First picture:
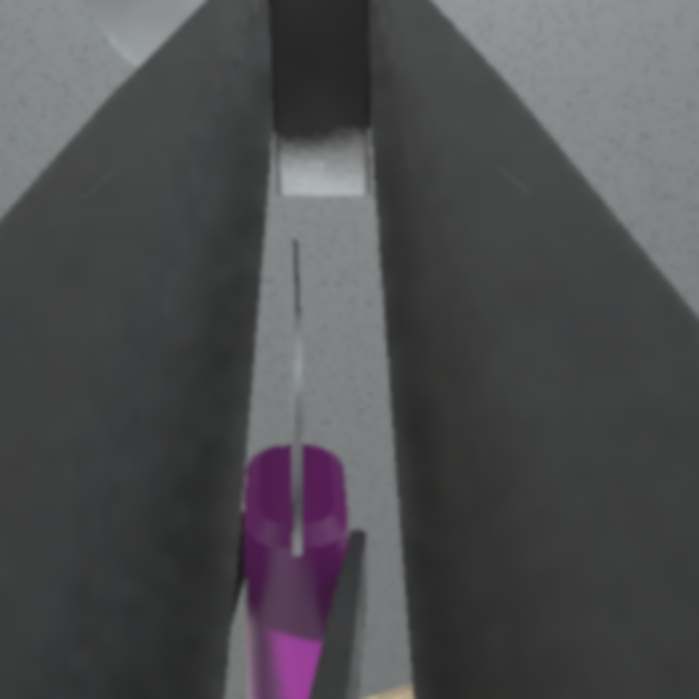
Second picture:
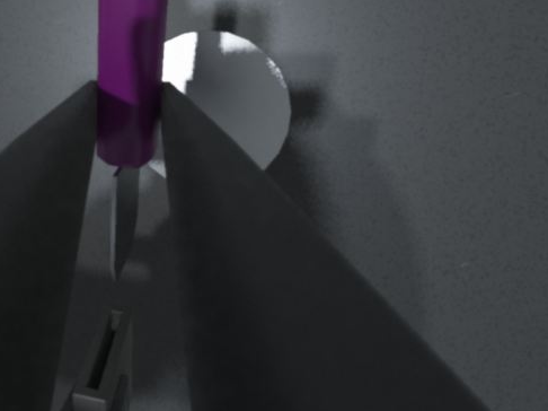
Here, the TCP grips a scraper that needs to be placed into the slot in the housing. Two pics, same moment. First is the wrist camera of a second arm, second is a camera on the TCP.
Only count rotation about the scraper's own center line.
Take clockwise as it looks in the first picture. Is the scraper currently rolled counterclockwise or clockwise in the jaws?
counterclockwise
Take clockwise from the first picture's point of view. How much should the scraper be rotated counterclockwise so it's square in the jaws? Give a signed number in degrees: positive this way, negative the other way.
-14
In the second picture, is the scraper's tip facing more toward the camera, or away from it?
away
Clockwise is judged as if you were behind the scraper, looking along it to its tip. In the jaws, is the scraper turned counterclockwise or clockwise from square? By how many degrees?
clockwise, 14 degrees
